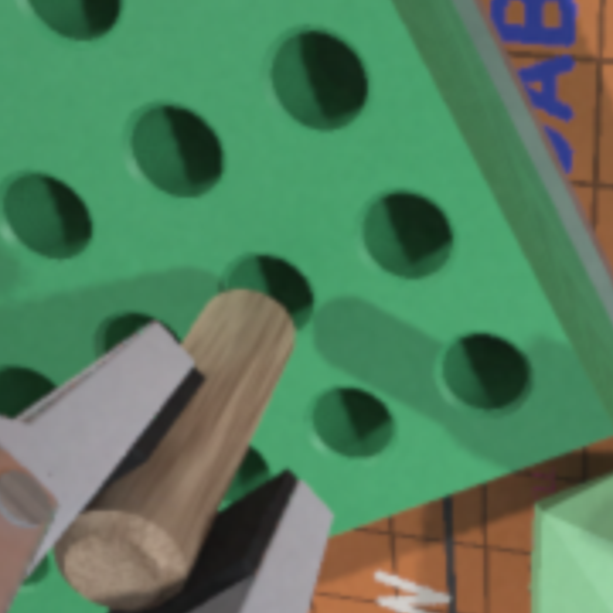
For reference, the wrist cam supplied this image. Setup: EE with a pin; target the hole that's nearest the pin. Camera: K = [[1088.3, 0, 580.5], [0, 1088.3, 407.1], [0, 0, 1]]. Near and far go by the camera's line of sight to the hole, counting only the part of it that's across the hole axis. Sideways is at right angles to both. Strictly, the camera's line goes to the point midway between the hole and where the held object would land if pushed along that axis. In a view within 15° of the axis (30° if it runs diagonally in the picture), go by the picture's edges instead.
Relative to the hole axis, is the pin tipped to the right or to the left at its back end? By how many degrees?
4.8° right

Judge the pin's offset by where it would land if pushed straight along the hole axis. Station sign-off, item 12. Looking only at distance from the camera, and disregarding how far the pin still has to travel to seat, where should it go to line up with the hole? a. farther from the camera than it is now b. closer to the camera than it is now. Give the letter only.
a

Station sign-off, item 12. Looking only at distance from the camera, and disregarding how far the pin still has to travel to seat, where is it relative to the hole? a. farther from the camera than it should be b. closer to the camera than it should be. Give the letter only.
b

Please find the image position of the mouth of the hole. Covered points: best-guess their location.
(268, 299)

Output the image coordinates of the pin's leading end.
(251, 326)

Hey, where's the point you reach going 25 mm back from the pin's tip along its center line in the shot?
(197, 423)

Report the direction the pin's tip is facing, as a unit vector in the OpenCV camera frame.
[0.00, -0.52, 0.85]

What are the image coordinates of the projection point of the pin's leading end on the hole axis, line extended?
(241, 333)

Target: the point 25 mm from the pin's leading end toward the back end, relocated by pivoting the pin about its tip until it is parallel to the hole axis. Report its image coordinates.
(177, 418)

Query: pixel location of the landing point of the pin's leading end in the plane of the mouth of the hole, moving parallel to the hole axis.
(277, 293)
